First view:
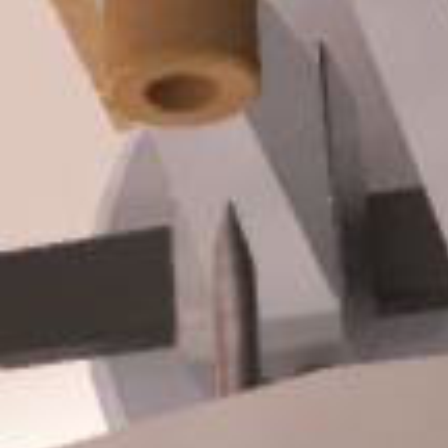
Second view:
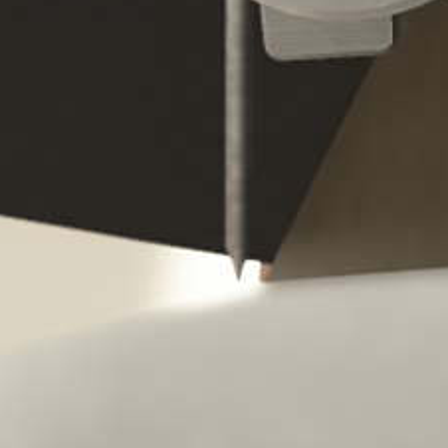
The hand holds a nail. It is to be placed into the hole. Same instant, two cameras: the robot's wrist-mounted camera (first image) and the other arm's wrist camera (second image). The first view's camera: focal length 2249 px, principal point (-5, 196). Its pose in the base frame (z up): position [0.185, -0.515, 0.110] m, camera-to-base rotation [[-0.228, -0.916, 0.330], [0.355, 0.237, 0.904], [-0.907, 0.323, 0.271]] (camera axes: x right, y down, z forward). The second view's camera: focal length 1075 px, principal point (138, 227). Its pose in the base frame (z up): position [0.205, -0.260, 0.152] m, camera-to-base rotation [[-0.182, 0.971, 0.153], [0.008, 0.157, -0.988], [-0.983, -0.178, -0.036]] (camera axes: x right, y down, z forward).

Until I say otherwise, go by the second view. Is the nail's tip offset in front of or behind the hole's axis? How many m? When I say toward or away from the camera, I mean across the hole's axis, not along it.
In front, 0.0035 m

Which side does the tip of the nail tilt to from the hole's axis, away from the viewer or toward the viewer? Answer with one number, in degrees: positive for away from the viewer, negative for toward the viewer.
3

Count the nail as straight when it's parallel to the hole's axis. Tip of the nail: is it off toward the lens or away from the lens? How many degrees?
Away from the lens, 3°
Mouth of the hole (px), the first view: (182, 94)
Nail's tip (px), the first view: (228, 201)
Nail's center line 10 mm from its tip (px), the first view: (237, 353)
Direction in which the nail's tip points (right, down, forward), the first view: [-0.02, -0.92, 0.38]
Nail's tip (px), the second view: (238, 283)
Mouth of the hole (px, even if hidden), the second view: (220, 333)
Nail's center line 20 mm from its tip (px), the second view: (238, 108)
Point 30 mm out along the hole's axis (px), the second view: (222, 81)
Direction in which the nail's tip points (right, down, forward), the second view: [0.00, 1.00, 0.04]
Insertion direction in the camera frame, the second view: [-0.01, 1.00, -0.02]
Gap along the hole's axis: 0.0061 m
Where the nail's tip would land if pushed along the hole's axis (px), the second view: (238, 336)
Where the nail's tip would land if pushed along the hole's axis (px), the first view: (224, 115)

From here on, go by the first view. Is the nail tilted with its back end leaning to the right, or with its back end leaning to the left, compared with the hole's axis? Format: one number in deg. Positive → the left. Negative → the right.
0

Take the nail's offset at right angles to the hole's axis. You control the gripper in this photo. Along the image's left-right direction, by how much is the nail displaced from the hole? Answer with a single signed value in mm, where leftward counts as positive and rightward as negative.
-2.6 mm

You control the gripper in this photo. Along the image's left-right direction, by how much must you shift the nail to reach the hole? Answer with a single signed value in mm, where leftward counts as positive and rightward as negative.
+2.6 mm
